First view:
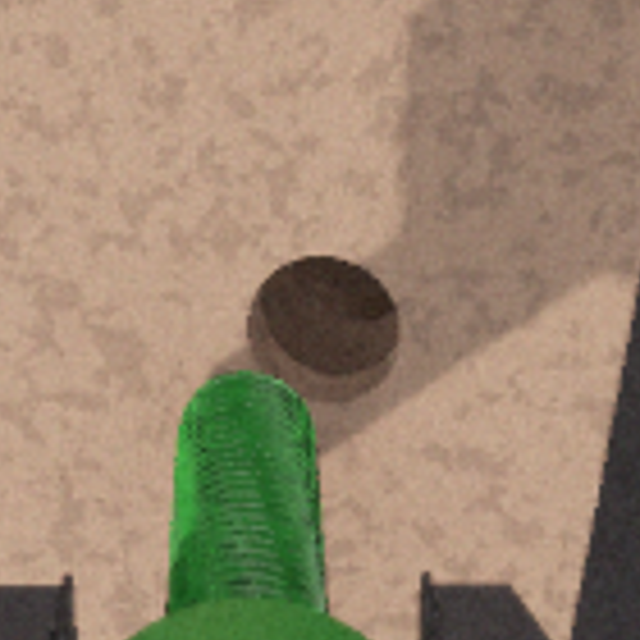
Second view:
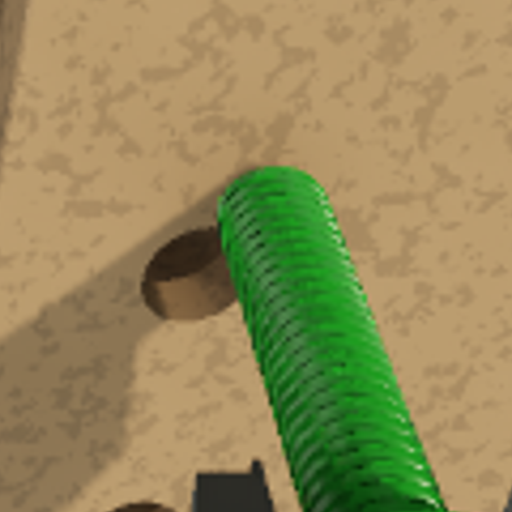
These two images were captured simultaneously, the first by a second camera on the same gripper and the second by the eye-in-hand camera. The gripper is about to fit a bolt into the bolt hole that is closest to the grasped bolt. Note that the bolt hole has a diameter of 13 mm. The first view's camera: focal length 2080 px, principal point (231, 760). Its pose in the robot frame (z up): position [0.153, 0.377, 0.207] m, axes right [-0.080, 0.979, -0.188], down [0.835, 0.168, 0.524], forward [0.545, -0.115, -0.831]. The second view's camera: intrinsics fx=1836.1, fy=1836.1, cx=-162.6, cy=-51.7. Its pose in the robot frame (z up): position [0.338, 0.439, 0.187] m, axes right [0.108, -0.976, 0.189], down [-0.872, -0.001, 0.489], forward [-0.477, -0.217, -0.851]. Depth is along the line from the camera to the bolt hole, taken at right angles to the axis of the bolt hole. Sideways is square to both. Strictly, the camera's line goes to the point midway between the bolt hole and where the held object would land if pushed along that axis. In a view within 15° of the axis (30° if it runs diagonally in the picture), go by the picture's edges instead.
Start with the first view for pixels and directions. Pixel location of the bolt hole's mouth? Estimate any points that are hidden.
(323, 331)

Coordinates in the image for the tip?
(246, 433)

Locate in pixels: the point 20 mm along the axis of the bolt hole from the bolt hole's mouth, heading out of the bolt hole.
(283, 425)

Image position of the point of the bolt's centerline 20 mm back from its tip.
(246, 535)

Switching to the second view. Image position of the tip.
(270, 208)

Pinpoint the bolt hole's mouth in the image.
(199, 275)

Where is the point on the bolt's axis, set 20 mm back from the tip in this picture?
(314, 338)

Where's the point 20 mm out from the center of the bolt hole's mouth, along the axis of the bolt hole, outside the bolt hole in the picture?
(271, 406)

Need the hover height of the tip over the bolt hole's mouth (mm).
1.2 mm

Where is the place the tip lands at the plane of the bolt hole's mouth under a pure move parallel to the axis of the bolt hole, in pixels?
(266, 201)

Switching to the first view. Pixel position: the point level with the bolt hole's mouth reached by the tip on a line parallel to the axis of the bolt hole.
(248, 428)

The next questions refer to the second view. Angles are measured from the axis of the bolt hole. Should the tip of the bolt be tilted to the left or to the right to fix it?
The tip should be tilted to the left.

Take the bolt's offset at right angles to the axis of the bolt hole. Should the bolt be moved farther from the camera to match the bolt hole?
Yes

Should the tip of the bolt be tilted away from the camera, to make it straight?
No

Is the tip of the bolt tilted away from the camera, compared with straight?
Yes

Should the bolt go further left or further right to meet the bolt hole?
left

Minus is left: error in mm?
10.1 mm

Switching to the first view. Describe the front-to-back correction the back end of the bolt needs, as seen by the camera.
Leaning away from the camera

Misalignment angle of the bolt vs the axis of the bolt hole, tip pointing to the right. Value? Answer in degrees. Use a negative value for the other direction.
-10

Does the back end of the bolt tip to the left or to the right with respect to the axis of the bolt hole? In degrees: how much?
Right, 10 degrees
